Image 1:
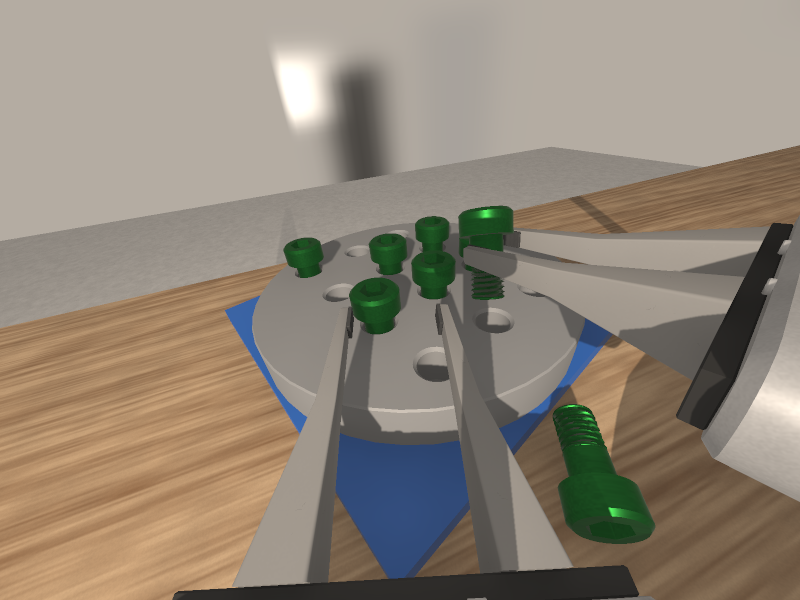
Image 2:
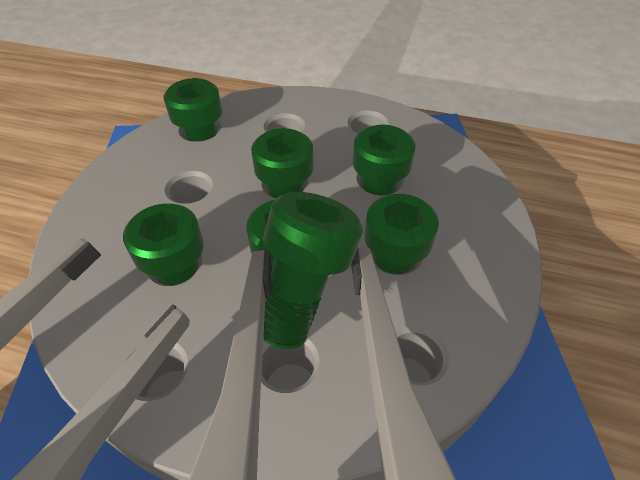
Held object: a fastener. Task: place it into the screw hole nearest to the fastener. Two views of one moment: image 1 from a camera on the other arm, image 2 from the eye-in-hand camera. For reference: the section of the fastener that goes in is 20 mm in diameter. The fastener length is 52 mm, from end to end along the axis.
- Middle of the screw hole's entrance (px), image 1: [492, 319]
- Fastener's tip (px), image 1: [487, 297]
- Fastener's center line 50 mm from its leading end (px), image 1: [485, 213]
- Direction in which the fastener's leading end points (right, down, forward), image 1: [0.07, 0.99, 0.13]
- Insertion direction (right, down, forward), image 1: [0.08, 0.82, 0.57]
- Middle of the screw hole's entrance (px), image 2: [287, 361]
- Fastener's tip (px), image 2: [281, 332]
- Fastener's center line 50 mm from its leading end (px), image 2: [318, 215]
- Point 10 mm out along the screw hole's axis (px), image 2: [285, 349]
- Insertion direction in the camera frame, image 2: [0.00, 0.64, 0.76]
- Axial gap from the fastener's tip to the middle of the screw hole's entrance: 15 mm
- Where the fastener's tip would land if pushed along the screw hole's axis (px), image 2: [283, 351]
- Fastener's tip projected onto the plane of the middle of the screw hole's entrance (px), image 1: [485, 317]

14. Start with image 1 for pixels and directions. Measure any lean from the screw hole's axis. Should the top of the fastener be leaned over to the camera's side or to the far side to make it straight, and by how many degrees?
To the camera's side, 26 degrees.

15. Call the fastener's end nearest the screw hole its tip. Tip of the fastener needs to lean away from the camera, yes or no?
Yes

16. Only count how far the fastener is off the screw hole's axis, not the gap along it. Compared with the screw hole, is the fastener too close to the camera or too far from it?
Too far

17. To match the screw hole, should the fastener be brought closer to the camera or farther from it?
Closer

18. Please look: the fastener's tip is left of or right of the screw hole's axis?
Left

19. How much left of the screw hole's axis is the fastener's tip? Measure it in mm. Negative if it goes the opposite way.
5

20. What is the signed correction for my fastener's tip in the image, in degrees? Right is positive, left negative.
-8°

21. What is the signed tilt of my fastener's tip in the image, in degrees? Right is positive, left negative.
8°
